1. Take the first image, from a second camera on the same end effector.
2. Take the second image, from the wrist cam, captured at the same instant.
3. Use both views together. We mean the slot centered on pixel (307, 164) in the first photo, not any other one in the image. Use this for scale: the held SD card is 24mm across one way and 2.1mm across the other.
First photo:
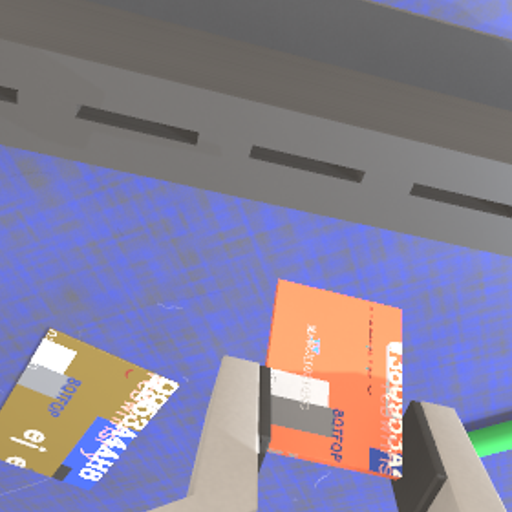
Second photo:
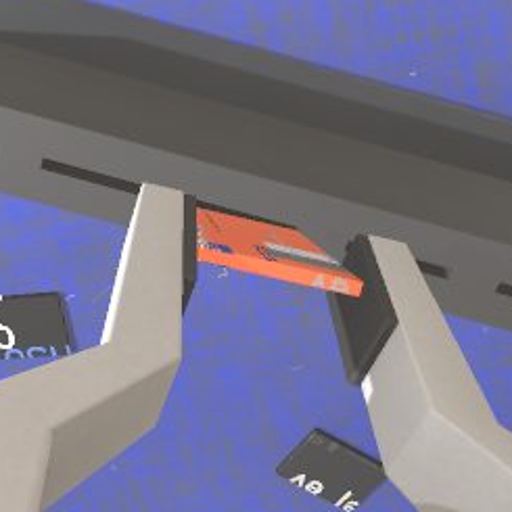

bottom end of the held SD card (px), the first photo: x=339, y=296
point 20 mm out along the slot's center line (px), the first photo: x=318, y=212
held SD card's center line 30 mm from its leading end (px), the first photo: x=328, y=450
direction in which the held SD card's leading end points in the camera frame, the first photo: [0.15, -0.82, 0.55]
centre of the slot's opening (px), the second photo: x=246, y=219
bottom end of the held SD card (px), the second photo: x=232, y=221
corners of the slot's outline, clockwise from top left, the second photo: x=195, y=199, x=301, y=228, x=297, y=238, x=192, y=210
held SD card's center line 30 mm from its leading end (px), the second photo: x=274, y=267
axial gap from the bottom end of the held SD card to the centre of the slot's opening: 26.4 mm
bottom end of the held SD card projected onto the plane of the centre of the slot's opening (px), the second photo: x=229, y=160
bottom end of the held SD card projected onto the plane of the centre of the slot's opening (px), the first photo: x=322, y=223
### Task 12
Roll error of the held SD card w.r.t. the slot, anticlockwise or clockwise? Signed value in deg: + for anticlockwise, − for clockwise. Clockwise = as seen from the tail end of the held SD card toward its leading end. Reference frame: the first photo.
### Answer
0.9
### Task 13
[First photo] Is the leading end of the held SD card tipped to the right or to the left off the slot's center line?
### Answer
right
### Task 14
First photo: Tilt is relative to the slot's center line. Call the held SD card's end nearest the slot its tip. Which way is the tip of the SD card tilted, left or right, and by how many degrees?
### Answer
Right, 13.3 degrees
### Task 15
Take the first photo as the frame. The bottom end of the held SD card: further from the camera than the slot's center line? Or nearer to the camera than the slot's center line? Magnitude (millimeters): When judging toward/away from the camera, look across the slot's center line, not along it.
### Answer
further, 15.1 mm
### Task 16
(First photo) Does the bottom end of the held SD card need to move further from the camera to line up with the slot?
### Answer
no
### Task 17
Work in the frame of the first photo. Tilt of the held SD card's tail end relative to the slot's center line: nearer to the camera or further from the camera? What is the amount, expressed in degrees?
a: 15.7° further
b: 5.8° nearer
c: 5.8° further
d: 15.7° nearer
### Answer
a
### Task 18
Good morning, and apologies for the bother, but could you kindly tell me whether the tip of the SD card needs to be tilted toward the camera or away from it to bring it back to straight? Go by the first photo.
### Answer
Away
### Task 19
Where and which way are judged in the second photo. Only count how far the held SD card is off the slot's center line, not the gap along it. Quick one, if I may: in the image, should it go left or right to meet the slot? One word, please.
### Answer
right
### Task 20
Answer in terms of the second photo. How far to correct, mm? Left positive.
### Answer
-2.8 mm
